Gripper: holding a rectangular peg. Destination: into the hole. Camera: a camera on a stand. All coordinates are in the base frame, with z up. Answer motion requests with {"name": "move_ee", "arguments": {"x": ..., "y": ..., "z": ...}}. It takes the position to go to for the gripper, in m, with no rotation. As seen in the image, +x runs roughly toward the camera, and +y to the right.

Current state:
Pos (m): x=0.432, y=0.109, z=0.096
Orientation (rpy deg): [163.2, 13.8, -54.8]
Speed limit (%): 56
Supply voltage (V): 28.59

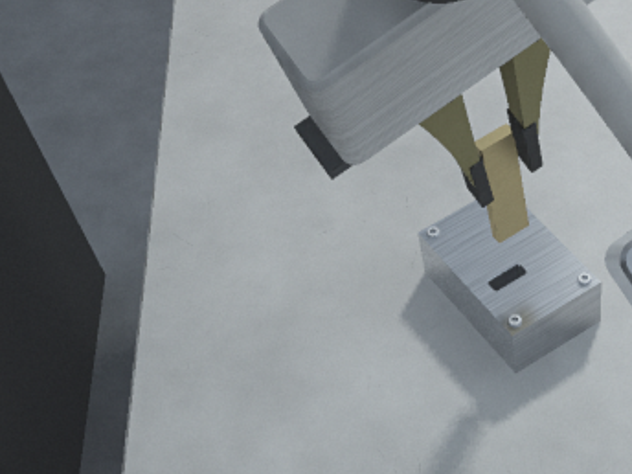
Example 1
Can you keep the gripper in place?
{"name": "move_ee", "arguments": {"x": 0.432, "y": 0.109, "z": 0.096}}
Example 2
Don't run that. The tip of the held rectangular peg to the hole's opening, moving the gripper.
{"name": "move_ee", "arguments": {"x": 0.434, "y": 0.106, "z": 0.066}}
